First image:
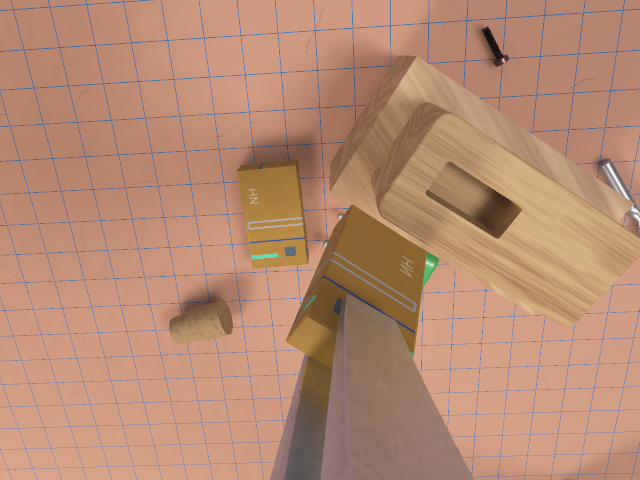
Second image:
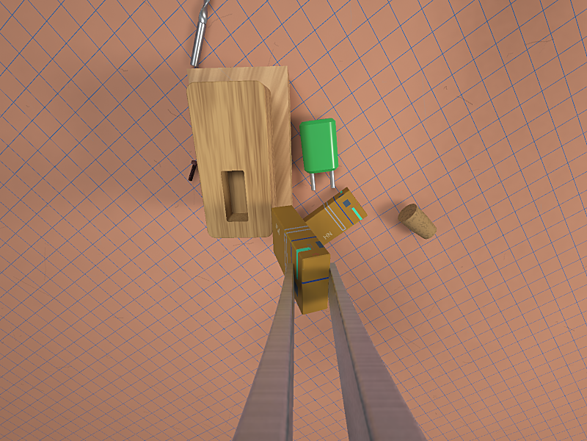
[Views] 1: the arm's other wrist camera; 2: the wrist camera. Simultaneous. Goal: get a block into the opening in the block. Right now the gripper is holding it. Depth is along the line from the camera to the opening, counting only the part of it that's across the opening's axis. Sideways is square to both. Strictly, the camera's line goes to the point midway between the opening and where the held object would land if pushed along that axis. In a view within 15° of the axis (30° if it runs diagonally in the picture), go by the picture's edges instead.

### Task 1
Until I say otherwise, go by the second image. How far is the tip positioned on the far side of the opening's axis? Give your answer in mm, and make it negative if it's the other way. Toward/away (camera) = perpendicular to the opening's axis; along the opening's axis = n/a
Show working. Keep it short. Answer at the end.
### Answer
The second image: tip at (282,229), opening at (235,197)
The first image: tip at (379,240), opening at (474,201)
Let g be the gap along the axis, d the offset away from the second image's camera, and s the offset to the right in the second image
s ≈ 36.2 mm
In the second image it looks -0.3 mm out along the axis: 0.36 g + 0.9 d - 0.26 s = -0.3
In the first image it looks -12.3 mm out along the axis: 0.39 g - 0.9 d - 0.16 s = -12.3
Solving: g = 3.5 mm, d = 8.7 mm
So: 8.7
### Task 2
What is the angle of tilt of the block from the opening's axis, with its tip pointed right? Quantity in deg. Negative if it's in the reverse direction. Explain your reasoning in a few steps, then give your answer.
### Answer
Tip at (282,229)
50 mm back along its center line: (308,273)
If it were straight, that would be at (277,270)
The difference has a component of 30.9 px right
At about 1.96 px/mm, that's 30.9 / 1.96 = 15.8 mm
Its tail end leans asin(15.8 / 50) = 18° that way, so its tip points left
So: -18
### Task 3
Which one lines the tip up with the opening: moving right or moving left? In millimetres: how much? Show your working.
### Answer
Tip at (282,229), opening at (235,197)
Gap along the axis ≈ 3.4 mm
Pushed straight in, it lands at (282,227)
Its miss has a component of 55.1 px right
Scale that way ≈ 1.52 px/mm
Offset = 55.1 / 1.52 = 36.2 mm
So: 36.2 mm left
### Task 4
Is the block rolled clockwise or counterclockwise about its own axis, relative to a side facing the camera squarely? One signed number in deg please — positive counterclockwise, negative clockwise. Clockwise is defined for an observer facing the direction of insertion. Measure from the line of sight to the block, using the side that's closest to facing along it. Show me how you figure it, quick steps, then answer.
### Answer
Across its tip, its midline runs from (272,230) to (291,227)
Square to the camera, that would run from (274,234) to (290,224)
So it's rolled about 25° clockwise
So: -25
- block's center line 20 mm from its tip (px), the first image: (371,272)
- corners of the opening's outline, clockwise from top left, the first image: (448,160), (523,208), (498,240), (424,194)
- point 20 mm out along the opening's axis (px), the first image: (490,218)
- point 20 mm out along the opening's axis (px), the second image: (227,207)
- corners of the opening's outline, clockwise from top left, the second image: (220,170), (243,170), (248,221), (226,221)
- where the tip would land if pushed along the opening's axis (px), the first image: (379,236)
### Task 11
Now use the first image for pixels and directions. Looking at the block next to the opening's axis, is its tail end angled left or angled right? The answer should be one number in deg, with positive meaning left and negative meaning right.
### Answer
18
